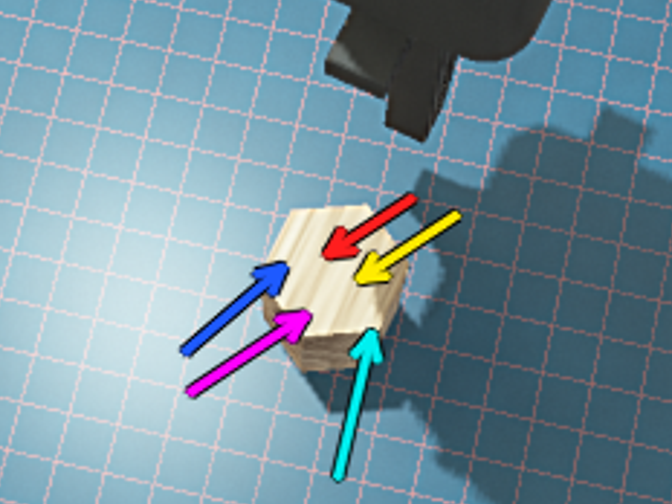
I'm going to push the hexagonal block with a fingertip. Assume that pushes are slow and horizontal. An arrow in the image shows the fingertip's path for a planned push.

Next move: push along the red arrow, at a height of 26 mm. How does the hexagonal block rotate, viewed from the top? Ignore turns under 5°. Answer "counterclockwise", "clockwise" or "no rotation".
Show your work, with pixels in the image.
The push goes from [411, 198] to [328, 253].
In the image, it goes mostly left.
The center of mass is at [332, 292]. Projected to the push's height, it's at [333, 285].
The push's line passes above the center of mass.
Pushing left, above the center of mass, turns it counterclockwise.
Answer: counterclockwise
